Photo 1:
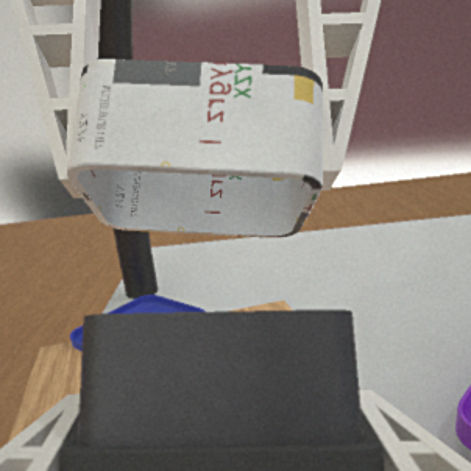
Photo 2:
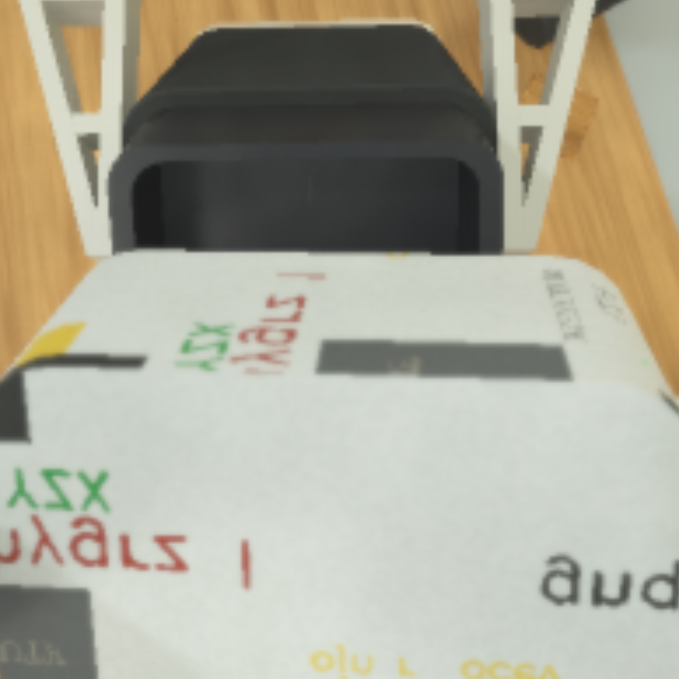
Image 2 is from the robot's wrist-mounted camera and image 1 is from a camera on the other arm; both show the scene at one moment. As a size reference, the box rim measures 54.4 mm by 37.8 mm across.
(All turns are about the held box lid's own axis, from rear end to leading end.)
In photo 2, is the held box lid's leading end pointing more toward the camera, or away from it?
away

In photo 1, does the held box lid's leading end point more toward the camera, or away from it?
toward
